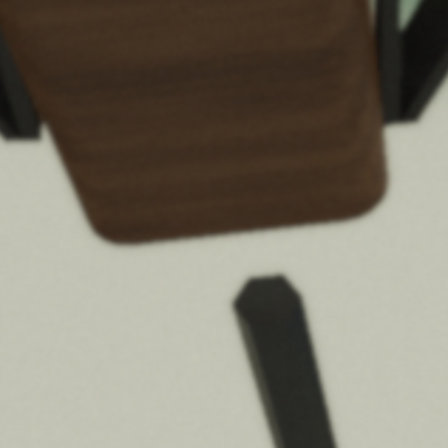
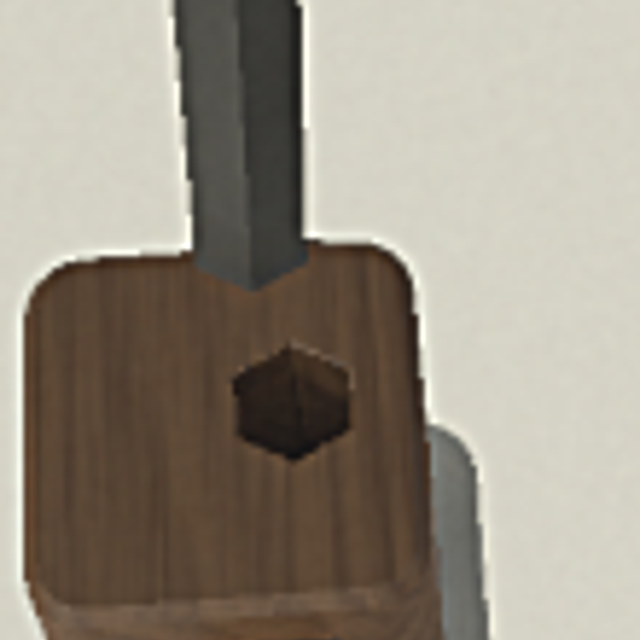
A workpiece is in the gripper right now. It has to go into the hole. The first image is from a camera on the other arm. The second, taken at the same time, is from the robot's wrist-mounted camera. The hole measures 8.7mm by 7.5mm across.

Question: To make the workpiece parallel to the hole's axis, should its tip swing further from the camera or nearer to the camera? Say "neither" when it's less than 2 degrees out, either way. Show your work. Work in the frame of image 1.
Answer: Tip at (266, 299)
20 mm back along its center line: (295, 410)
If it were straight, that would be at (295, 401)
The difference has a component of 9.0 px nearer to the camera
At about 7.39 px/mm, that's 9.0 / 7.39 = 1.2 mm
Its tail end leans asin(1.2 / 20) = 3° that way, so its tip points further from the camera
Final answer: nearer
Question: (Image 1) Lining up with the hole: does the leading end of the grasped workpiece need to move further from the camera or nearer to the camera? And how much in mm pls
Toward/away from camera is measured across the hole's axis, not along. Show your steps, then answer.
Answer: Image 1: tip at (266, 299), hole at (226, 168)
Image 2: tip at (250, 237), hole at (292, 401)
Let g be the gap along the axis, d the offset away from image 1's camera, and s the offset to the right in image 1
s ≈ 0.2 mm
In image 1 it looks 13.6 mm out along the axis: 0.67 g - 0.74 d = 13.6
In image 2 it looks -0.8 mm across the axis (right is positive): -0.95 d - 0.3 s = -0.8
Solving: g = 21.2 mm, d = 0.8 mm
Final answer: nearer, 0.8 mm
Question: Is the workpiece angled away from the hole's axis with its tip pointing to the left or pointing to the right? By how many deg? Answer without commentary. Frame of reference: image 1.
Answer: right, 1 degree
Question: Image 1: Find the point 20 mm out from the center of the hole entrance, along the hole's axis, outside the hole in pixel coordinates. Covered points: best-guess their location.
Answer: (264, 299)
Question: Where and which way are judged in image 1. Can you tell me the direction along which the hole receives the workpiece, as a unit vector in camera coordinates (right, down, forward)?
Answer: [-0.08, -0.44, -0.90]
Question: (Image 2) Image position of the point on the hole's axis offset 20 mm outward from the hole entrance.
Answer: (265, 246)
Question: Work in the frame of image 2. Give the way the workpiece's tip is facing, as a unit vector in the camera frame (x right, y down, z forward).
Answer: [-0.09, 0.47, 0.88]
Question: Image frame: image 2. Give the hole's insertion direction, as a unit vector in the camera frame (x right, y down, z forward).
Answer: [-0.03, 0.47, 0.88]
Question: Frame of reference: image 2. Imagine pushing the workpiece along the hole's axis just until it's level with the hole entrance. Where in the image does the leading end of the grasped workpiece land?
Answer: (280, 403)
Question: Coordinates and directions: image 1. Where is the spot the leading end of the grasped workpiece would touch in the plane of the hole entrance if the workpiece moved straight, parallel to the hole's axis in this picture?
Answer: (226, 161)
